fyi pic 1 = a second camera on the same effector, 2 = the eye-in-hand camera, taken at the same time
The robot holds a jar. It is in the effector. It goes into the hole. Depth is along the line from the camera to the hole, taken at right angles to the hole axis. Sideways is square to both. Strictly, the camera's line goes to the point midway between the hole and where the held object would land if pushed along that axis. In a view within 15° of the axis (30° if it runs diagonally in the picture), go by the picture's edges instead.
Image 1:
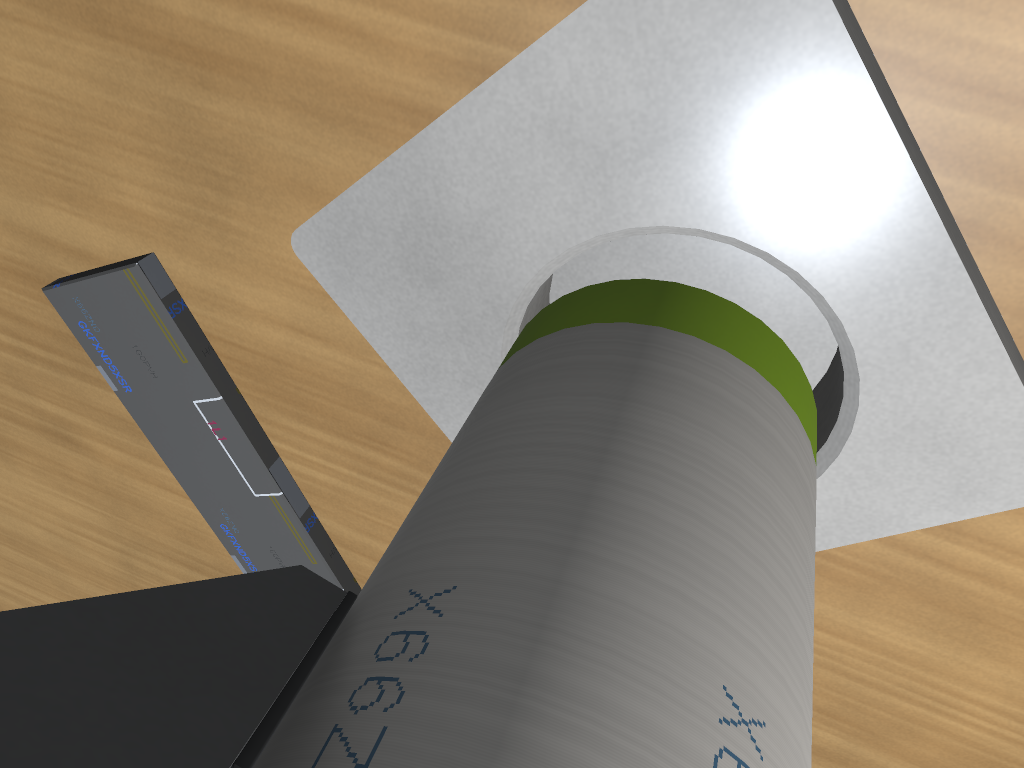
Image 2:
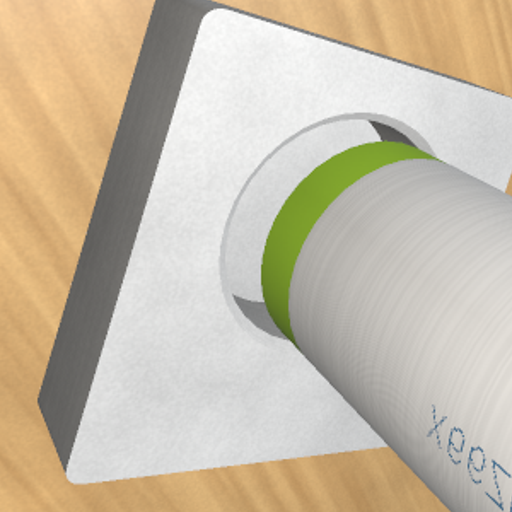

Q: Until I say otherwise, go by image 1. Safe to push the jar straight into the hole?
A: Yes. It's lined up and straight, so guide it straight in.
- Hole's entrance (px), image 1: (666, 390)
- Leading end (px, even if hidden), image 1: (652, 410)
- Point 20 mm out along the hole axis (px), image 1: (641, 474)
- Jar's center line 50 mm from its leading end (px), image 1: (563, 700)
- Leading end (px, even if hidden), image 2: (361, 245)
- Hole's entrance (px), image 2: (344, 236)
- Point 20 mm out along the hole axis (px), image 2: (396, 275)
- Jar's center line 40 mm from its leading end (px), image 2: (483, 335)
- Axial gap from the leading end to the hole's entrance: 4.4 mm
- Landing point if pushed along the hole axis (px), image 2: (351, 237)
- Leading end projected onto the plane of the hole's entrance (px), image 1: (657, 393)
